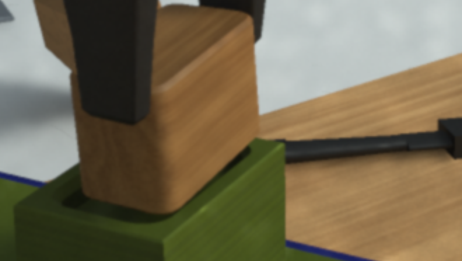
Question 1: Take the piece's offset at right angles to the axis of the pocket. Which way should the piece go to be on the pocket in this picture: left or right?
left
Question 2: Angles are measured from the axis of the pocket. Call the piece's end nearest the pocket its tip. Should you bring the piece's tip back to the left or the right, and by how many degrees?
The left, 3°
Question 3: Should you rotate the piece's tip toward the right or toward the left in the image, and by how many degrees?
Toward the left, 3°
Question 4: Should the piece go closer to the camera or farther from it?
Farther
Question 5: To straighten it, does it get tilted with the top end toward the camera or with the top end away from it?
Top away
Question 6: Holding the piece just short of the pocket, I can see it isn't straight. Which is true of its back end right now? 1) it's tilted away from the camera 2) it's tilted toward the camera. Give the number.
2
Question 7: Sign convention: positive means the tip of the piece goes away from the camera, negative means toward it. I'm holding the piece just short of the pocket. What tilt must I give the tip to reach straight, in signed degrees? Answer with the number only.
-4
